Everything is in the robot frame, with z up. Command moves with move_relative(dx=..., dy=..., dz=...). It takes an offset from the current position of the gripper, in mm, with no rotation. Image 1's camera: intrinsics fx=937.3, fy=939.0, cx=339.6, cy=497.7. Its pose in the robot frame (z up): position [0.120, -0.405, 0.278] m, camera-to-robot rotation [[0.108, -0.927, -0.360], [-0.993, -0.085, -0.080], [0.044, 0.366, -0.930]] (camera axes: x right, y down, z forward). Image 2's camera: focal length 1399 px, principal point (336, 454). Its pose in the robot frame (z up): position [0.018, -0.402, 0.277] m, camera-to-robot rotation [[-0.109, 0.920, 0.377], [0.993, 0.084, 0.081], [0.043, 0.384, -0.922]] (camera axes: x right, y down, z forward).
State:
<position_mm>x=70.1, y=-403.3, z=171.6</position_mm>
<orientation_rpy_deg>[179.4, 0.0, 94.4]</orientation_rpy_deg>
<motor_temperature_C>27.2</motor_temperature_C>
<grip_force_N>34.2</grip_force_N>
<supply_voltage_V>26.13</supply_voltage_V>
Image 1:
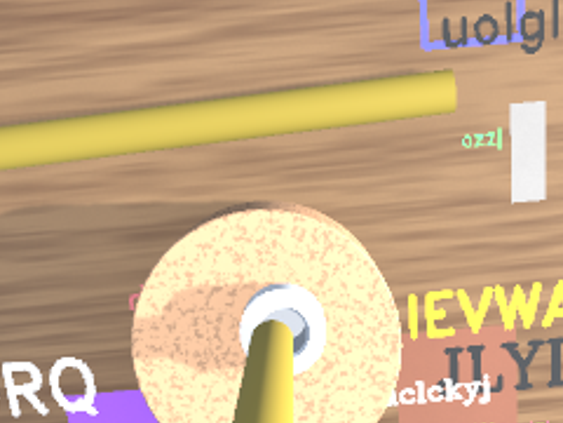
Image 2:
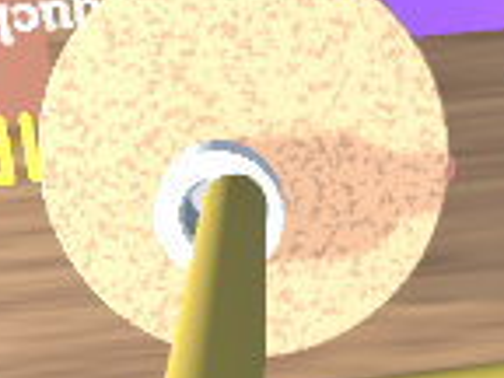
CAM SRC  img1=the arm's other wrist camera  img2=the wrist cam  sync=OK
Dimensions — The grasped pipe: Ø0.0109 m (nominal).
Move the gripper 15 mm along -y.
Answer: move_relative(dx=0.0, dy=-15.0, dz=0.0)
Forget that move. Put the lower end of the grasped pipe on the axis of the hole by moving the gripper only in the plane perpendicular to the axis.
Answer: move_relative(dx=2.2, dy=-2.5, dz=0.0)
